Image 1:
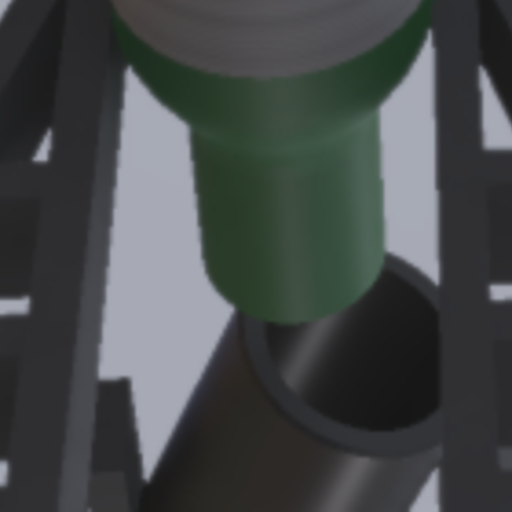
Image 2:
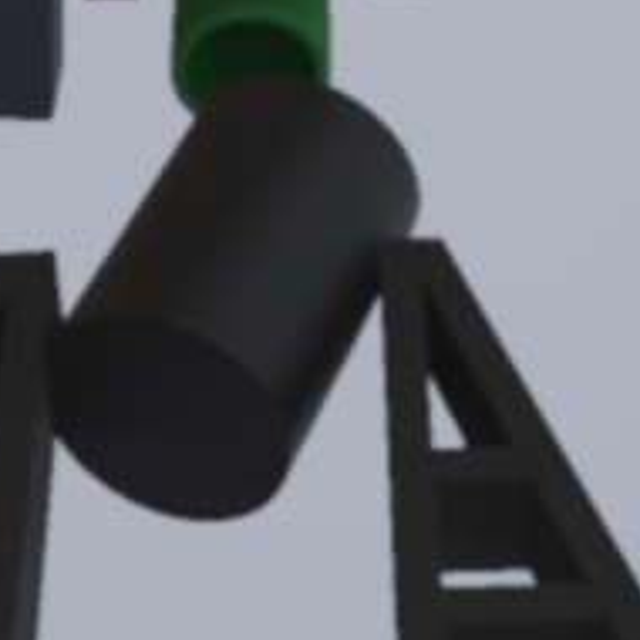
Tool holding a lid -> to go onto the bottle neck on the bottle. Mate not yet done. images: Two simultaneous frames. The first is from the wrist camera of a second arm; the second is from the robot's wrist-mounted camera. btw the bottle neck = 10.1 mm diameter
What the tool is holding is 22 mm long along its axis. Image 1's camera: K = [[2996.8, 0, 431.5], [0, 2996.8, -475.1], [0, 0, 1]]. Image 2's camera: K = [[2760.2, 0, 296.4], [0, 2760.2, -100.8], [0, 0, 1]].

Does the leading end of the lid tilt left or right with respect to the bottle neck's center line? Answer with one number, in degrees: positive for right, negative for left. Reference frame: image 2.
21
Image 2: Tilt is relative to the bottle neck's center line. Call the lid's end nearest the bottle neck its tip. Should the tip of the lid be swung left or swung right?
It should be swung left.
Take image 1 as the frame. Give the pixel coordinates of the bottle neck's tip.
[294, 248]
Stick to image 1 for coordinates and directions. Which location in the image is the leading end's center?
[360, 342]
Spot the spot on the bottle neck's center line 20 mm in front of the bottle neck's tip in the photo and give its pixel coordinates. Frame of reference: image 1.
[310, 461]
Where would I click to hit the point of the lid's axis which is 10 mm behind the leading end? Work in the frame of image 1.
[306, 440]
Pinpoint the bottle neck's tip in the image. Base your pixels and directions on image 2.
[250, 73]
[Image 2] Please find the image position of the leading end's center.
[306, 171]
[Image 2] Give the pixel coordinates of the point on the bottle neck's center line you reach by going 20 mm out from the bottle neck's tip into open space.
[247, 289]
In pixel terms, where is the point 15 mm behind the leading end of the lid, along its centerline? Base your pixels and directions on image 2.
[211, 335]
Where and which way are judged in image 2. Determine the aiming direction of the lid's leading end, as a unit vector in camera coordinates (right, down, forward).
[0.35, -0.53, 0.77]
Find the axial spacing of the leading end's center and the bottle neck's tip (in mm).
9.2 mm
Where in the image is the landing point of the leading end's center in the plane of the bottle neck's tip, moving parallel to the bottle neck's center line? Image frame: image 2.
[304, 77]
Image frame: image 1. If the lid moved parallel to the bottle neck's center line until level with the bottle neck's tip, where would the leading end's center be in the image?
[354, 240]
